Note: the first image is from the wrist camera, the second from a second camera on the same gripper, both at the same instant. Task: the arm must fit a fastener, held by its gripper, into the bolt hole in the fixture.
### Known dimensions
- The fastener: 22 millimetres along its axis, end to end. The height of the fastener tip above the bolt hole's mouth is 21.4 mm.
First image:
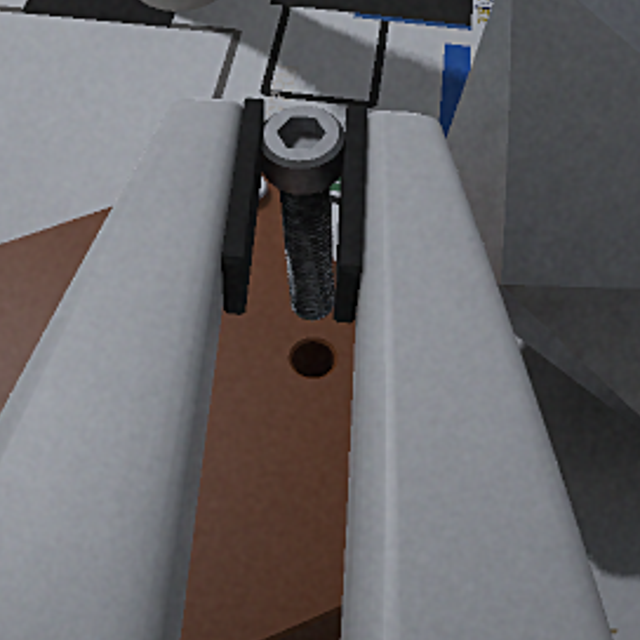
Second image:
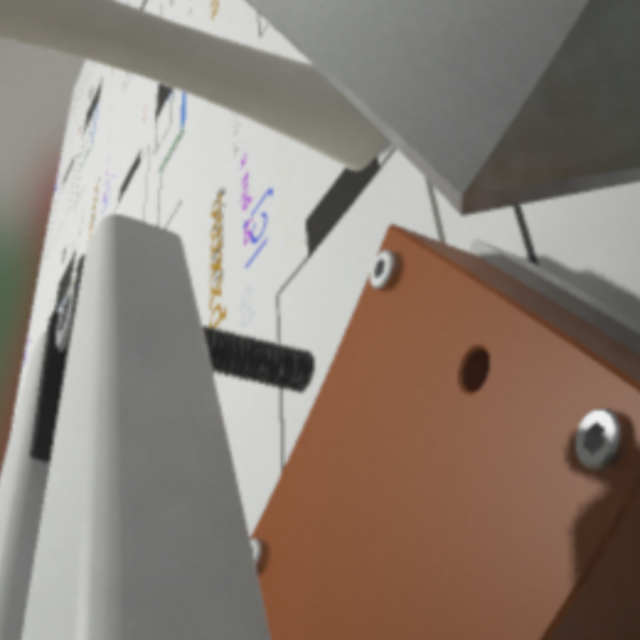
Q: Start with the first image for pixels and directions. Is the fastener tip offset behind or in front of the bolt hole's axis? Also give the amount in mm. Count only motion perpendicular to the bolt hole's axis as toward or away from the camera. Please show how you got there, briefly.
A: The first image: tip at (312, 303), bolt hole at (313, 357)
The second image: tip at (305, 372), bolt hole at (473, 369)
Let g be the gap along the axis, d the offset away from the first image's camera, and s the offset to the right in the first image
s ≈ -0.2 mm
In the first image it looks 4.9 mm out along the axis: 0.5 g + 0.87 d = 4.9
In the second image it looks 14.2 mm out along the axis: 0.8 g + 0.45 d - 0.39 s = 14.2
Solving: g = 21.4 mm, d = -6.7 mm
=> 6.7 mm in front
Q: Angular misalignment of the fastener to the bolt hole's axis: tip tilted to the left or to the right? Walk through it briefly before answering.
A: Tip at (312, 303)
20 mm back along its center line: (302, 152)
If it were straight, that would be at (316, 152)
The difference has a component of 13.8 px to the left
At about 13.69 px/mm, that's 13.8 / 13.69 = 1.0 mm
Its rear end leans asin(1.0 / 20) = 3° that way, so its tip points to the right
=> Right
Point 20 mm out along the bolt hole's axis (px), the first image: (316, 252)
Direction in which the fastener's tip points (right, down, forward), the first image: [0.05, 0.71, 0.70]
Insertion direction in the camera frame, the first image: [0.00, 0.71, 0.71]
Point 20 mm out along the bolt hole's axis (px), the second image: (311, 320)
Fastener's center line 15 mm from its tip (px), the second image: (146, 333)
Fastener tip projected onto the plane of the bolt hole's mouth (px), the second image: (487, 421)
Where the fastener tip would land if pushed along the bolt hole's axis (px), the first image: (309, 411)
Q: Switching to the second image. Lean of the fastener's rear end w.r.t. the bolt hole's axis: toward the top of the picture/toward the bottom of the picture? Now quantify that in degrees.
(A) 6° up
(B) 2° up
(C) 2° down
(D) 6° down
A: C
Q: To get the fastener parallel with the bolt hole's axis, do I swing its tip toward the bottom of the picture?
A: Yes
